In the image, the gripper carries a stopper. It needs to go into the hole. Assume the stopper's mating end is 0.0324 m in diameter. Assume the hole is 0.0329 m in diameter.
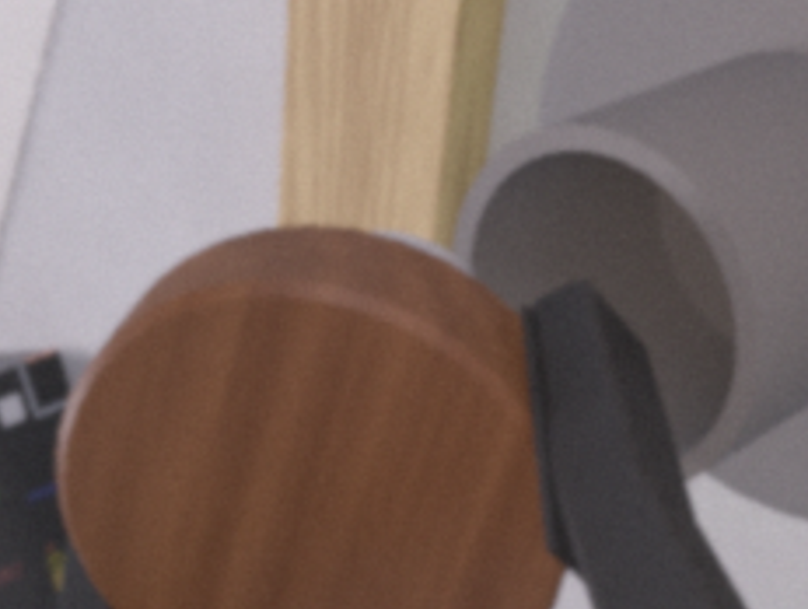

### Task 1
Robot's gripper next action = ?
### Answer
Tilt the stopper's tail end 20 degrees toward the top of the picture and 25 degrees further from the camera, pivoting on its leading end. Move the stopper 7 mm toward the bottom of the picture and 18 mm nearer to the camera. Then guide it straight in.
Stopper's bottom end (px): (388, 339)
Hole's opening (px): (594, 314)
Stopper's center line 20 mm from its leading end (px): (343, 438)
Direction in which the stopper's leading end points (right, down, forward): [0.20, -0.52, 0.83]
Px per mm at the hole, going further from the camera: 7.6
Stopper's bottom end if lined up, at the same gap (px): (527, 348)
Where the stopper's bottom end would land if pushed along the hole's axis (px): (456, 309)
